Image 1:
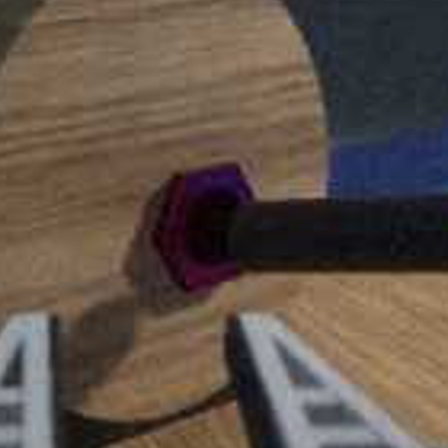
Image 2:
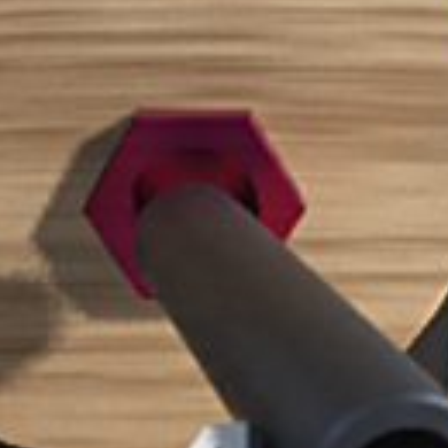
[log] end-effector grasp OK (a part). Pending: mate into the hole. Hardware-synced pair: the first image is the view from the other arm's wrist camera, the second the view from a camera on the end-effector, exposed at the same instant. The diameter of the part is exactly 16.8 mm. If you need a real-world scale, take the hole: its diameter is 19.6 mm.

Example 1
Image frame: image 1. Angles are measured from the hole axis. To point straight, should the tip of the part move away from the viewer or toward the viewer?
away
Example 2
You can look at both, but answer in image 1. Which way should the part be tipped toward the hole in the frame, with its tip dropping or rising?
rising
